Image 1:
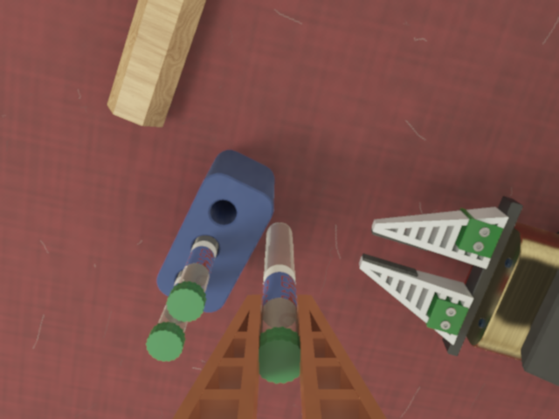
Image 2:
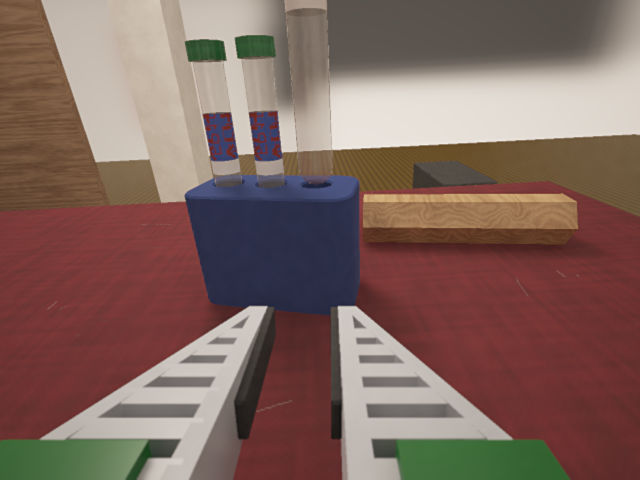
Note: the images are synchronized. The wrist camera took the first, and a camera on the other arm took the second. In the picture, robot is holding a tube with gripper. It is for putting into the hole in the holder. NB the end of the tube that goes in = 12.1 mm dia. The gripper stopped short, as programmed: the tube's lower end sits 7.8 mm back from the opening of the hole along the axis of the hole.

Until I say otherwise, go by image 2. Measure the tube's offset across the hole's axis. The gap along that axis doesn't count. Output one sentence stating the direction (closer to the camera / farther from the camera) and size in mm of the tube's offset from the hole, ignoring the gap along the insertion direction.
The tube is 28.6 mm closer to the camera.

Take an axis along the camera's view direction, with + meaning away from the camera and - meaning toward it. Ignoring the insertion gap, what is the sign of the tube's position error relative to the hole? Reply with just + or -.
-
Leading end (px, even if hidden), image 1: (279,230)
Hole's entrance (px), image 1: (223,213)
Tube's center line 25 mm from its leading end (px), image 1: (279,251)
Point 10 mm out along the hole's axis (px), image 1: (221,220)
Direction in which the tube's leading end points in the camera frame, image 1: [0.00, -0.33, 0.95]
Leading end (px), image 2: (316,183)
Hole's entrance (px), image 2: (316,183)
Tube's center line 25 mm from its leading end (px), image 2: (312,108)
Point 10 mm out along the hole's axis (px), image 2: (315,161)
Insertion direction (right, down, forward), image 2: [0.04, 0.91, 0.42]
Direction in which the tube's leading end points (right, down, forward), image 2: [0.04, 0.91, 0.42]
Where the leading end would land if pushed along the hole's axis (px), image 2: (317,204)
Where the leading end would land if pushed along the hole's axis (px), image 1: (279,224)
